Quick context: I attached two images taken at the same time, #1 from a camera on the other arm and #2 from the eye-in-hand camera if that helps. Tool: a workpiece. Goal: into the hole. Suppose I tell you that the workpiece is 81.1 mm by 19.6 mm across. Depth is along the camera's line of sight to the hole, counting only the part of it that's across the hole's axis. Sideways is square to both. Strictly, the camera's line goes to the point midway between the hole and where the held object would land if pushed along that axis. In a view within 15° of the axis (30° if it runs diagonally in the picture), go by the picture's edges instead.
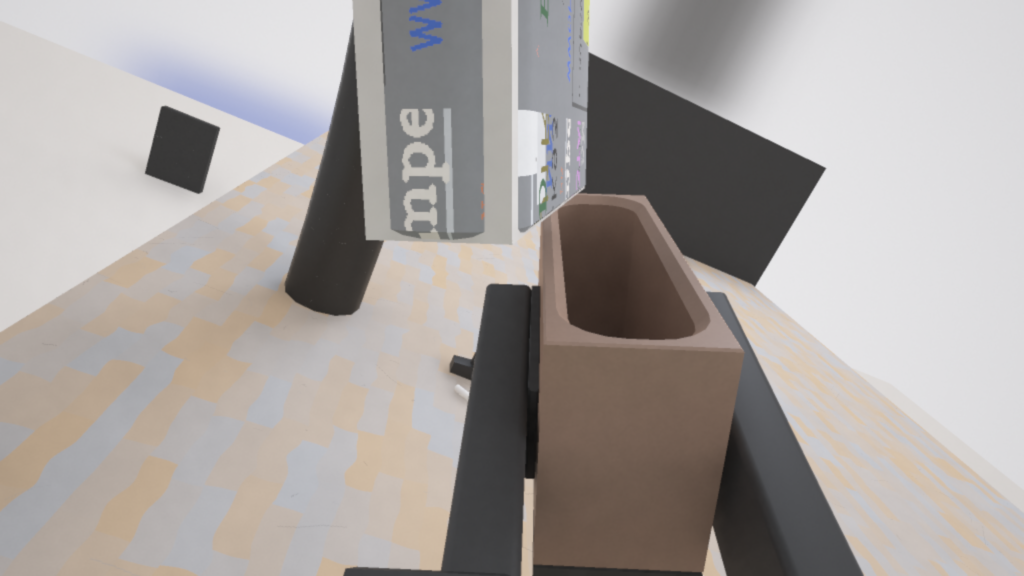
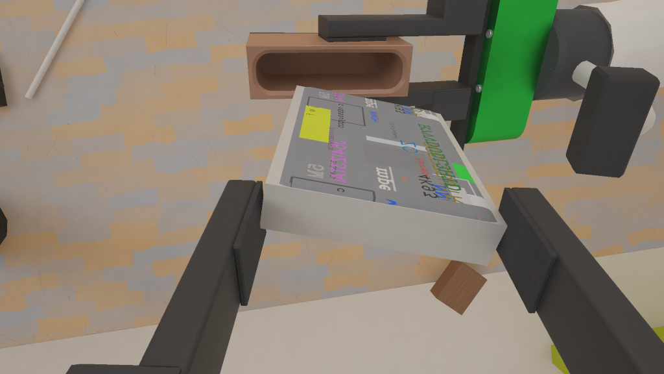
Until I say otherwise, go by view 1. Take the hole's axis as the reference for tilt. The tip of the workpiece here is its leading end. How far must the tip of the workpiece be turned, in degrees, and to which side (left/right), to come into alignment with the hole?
2 degrees, left
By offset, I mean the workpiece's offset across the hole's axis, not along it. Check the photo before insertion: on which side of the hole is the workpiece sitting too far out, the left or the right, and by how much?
The left, 19.5 mm
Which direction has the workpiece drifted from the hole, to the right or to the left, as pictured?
It has drifted to the left.
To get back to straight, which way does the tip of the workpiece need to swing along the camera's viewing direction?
Away from the camera
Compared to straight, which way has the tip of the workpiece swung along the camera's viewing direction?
Toward the camera
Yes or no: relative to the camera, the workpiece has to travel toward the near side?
No
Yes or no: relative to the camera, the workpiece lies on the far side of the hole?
No
